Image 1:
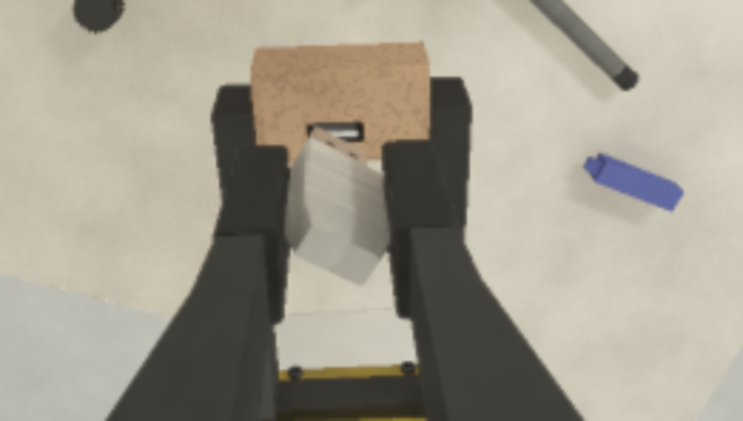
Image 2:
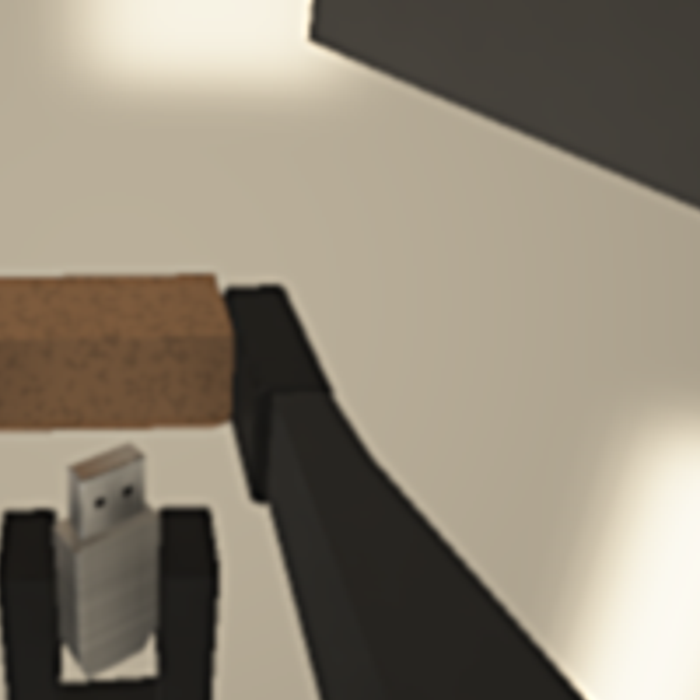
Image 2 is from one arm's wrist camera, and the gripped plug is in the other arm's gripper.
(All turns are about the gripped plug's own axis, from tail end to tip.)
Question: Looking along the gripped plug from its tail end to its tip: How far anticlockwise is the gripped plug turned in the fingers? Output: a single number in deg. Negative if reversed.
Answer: -31.4
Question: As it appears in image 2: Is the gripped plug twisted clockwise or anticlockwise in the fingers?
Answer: anticlockwise
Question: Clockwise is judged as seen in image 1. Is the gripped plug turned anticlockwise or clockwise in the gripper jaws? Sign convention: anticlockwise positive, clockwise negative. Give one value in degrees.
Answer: -31.4
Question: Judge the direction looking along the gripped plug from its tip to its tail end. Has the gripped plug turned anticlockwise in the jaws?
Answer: yes
